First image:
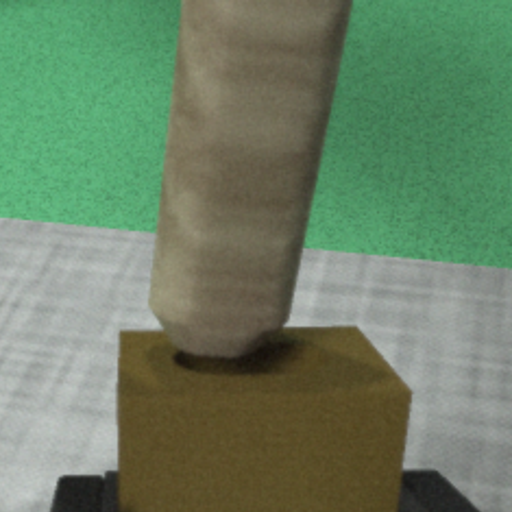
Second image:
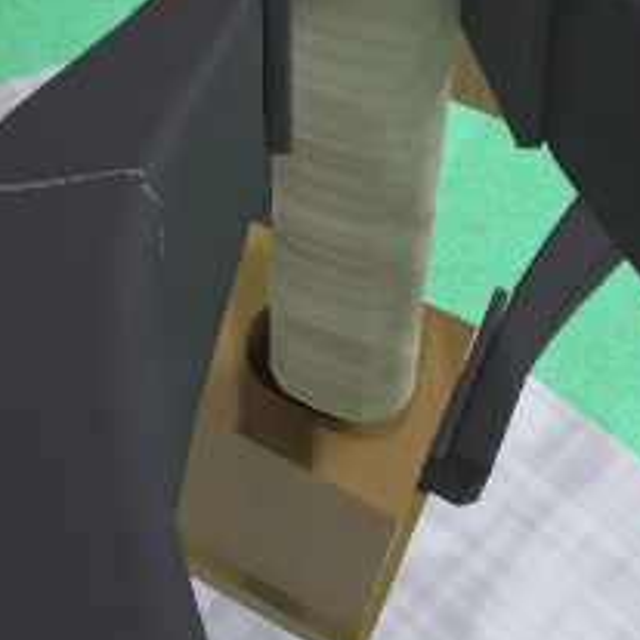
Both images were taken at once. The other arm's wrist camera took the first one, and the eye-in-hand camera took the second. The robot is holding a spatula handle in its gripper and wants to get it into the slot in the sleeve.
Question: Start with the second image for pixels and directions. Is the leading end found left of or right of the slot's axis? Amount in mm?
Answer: Right, 3.1 mm
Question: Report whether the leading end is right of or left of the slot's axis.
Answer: Right
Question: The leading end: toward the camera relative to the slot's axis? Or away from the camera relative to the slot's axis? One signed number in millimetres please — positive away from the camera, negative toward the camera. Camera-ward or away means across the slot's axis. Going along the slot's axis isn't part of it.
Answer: -3.5
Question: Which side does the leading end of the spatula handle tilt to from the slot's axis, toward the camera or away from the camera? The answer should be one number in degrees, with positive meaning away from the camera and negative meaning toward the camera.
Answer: -7
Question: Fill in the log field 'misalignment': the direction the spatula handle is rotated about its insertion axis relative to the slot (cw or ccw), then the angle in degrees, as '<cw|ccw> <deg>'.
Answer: ccw 4
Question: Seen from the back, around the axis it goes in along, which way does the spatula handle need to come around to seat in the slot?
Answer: Clockwise
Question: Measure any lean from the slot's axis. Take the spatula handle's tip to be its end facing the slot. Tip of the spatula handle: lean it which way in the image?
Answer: Left
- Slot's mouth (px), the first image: (249, 357)
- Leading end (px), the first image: (213, 344)
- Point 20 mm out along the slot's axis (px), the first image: (258, 163)
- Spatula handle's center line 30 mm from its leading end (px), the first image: (259, 45)
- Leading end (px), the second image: (340, 388)
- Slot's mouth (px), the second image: (318, 356)
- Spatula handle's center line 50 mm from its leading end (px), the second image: (363, 44)
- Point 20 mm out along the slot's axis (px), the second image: (336, 261)
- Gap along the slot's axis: 0.8 mm
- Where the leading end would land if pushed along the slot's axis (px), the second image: (339, 392)
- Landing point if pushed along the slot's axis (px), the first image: (212, 351)
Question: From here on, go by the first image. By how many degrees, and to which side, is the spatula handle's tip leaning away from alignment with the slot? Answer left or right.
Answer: 7 degrees, left
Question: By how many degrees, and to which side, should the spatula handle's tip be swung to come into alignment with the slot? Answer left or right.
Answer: 7 degrees, right
